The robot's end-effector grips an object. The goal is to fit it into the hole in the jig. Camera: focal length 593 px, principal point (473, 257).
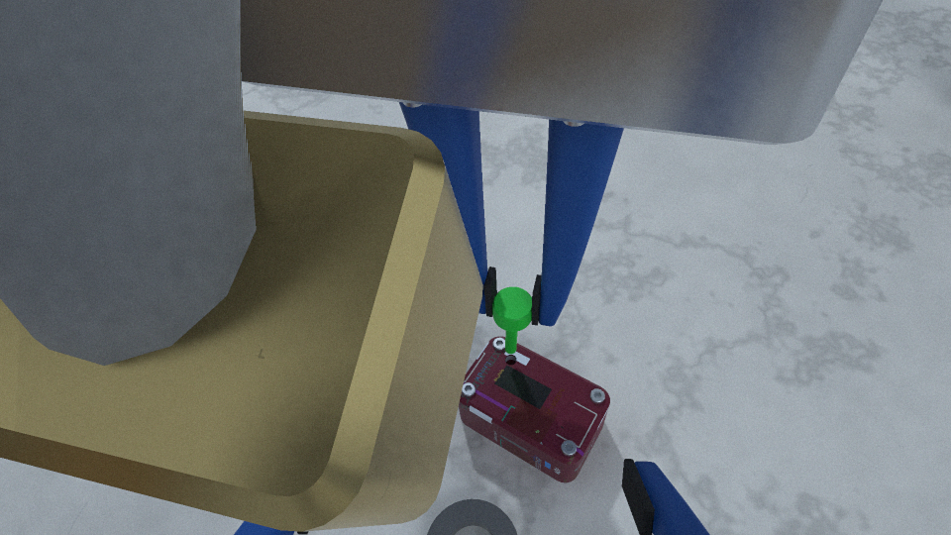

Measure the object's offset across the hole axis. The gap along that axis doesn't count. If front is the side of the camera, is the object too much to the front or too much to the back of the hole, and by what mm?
Too much to the back, 0.7 mm.
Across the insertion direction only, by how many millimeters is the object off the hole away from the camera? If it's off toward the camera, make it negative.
+0.7 mm
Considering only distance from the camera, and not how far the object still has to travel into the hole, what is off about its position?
It is too far from the camera
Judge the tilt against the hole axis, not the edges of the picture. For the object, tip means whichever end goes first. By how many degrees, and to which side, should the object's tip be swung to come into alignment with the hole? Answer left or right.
2 degrees, right
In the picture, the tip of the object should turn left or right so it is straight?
right
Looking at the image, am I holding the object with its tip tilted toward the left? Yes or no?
Yes
